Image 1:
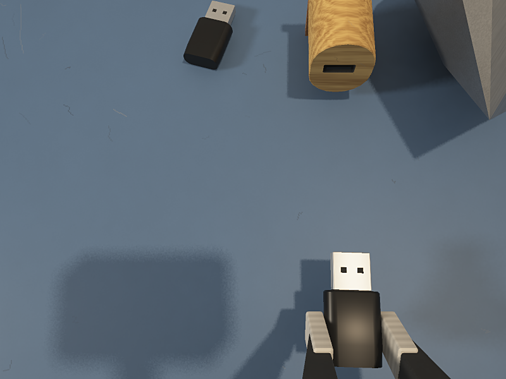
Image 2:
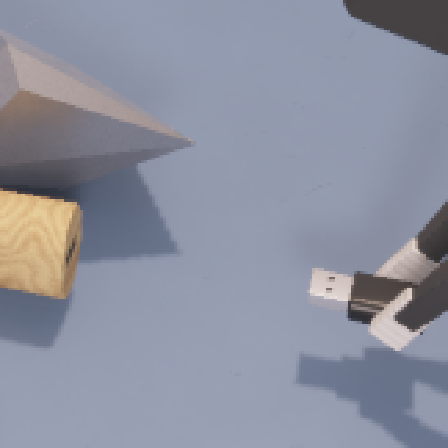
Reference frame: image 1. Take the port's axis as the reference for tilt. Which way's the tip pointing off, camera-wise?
Toward the camera.

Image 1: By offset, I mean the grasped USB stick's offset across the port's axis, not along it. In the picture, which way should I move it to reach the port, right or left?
left

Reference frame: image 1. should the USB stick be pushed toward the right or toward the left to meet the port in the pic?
toward the left

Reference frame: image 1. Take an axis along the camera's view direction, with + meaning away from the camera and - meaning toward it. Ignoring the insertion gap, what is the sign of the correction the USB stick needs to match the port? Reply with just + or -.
+
